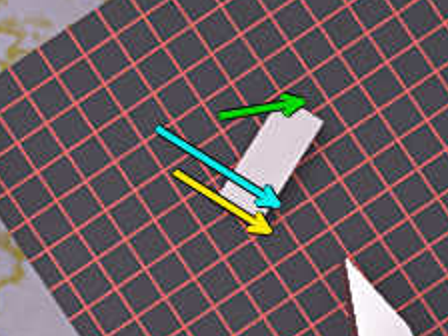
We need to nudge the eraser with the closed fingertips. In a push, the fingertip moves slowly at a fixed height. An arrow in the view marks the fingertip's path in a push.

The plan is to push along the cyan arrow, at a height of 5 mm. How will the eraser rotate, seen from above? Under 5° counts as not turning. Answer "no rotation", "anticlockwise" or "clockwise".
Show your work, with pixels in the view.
The push goes from [158, 129] to [276, 203].
In the view, it goes mostly right.
The center of mass is at [269, 162].
The push's line passes below the center of mass.
Pushing right, below the center of mass, turns it counterclockwise.
Answer: anticlockwise
